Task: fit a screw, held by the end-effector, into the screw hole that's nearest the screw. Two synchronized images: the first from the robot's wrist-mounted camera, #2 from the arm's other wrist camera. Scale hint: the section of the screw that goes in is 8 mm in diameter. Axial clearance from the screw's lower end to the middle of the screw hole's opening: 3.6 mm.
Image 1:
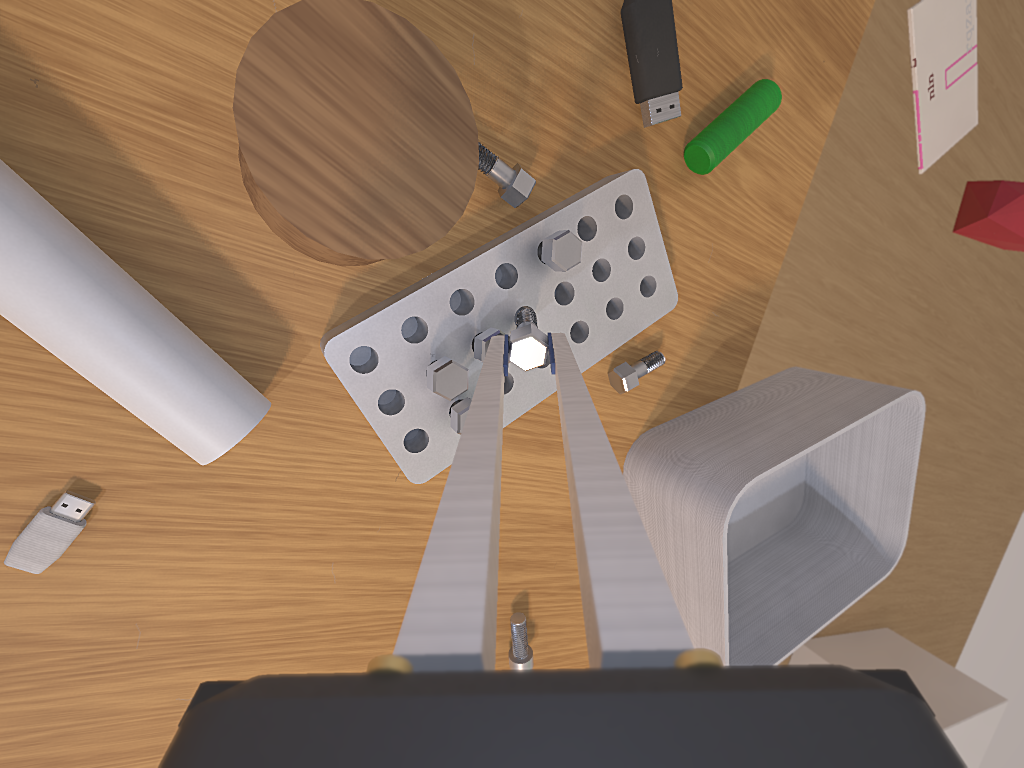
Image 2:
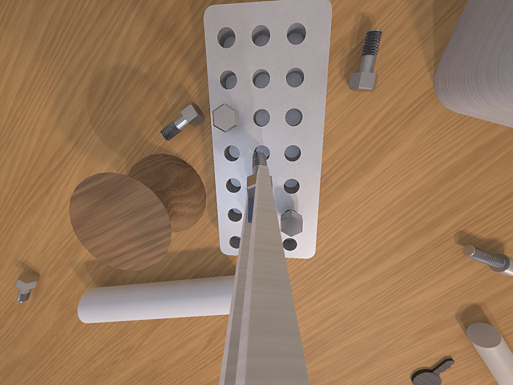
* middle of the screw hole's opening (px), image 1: (525, 318)
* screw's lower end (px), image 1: (526, 317)
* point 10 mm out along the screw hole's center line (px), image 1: (538, 321)
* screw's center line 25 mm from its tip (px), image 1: (527, 349)
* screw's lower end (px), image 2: (259, 156)
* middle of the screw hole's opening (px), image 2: (261, 153)
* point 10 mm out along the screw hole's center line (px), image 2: (260, 156)
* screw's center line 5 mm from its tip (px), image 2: (259, 161)
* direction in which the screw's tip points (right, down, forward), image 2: [0.00, -0.76, 0.65]
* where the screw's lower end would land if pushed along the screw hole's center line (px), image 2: (259, 155)
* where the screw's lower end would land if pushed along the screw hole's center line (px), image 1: (522, 317)
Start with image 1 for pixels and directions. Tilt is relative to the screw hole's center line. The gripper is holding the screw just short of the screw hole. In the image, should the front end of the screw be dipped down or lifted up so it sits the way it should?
down
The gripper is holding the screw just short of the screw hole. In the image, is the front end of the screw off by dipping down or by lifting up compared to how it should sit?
up
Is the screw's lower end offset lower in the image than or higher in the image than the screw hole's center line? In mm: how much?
higher, 0.2 mm
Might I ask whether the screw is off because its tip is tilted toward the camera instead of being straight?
No
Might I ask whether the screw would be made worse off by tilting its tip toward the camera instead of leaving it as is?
No
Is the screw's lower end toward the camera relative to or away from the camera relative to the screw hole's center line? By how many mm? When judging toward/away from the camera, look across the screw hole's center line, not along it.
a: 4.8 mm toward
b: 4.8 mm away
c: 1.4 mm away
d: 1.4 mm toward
d
